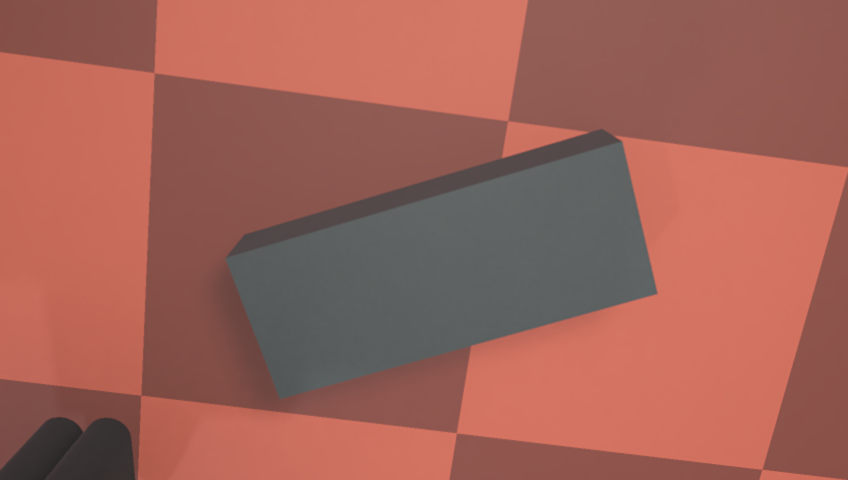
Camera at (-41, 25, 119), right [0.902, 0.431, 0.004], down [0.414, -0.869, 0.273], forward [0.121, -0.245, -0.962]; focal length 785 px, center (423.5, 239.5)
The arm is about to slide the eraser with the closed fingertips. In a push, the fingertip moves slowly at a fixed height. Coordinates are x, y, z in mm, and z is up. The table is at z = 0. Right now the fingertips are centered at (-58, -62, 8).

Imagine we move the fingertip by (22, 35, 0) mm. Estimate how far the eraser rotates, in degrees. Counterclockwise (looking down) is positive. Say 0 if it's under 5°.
0
